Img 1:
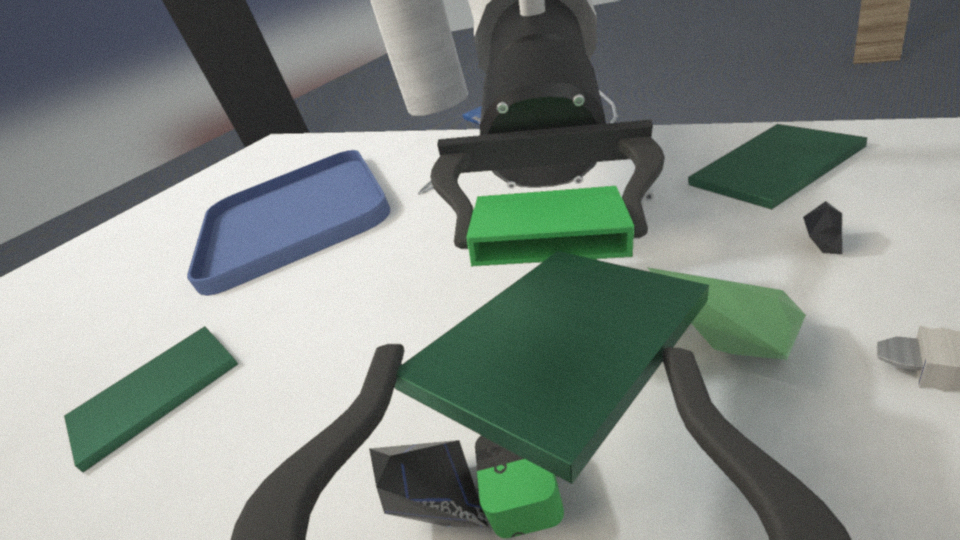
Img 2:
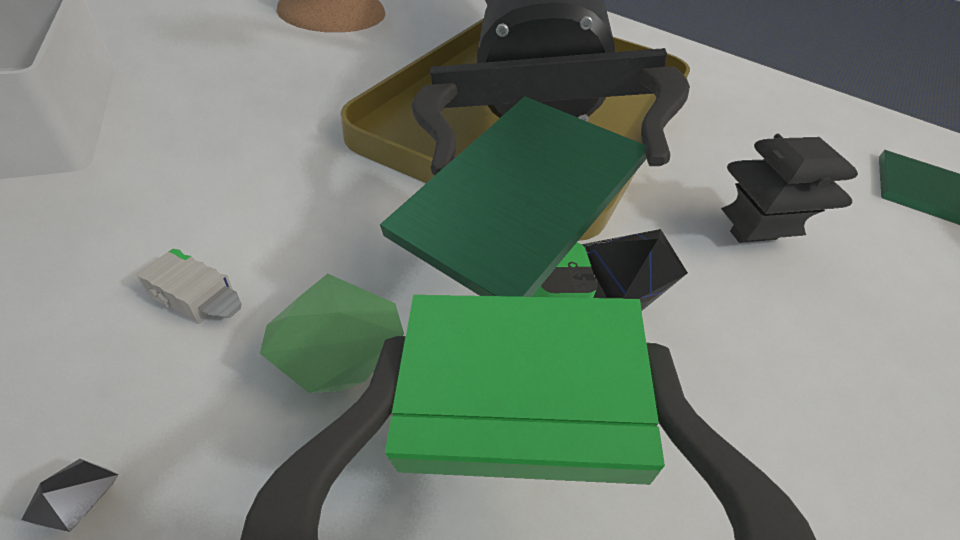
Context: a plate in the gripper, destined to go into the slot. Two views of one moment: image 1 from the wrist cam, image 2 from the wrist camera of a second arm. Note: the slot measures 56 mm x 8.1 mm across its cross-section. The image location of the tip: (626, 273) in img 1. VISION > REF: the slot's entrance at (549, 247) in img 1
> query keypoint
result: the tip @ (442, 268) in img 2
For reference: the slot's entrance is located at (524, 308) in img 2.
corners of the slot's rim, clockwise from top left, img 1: (473, 242), (627, 232), (626, 252), (475, 261)
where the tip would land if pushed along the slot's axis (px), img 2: (436, 313)
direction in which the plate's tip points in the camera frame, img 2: [-0.61, 0.66, -0.43]

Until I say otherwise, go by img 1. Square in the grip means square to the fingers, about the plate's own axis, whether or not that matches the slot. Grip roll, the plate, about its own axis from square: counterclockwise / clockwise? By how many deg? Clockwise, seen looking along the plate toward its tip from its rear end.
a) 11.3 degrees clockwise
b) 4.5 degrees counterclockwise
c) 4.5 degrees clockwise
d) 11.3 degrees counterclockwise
b
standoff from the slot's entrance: 16.3 mm

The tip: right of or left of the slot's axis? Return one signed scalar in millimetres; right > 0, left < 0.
24.2

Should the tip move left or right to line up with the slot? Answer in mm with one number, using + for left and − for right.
24.2
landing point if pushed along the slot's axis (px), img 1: (618, 251)
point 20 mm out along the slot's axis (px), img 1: (551, 274)
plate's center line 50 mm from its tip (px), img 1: (545, 350)
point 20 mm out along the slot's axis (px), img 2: (525, 253)

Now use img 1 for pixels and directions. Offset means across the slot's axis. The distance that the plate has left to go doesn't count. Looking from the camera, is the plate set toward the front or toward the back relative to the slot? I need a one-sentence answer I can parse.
It is set toward the back.

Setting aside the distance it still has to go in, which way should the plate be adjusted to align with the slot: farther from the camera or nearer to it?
Nearer
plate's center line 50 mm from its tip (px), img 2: (535, 174)

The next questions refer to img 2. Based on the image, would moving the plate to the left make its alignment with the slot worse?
Yes

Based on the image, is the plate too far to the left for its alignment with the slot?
Yes

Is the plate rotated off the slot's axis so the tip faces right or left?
left

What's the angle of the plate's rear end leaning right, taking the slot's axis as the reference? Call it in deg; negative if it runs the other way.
34.0
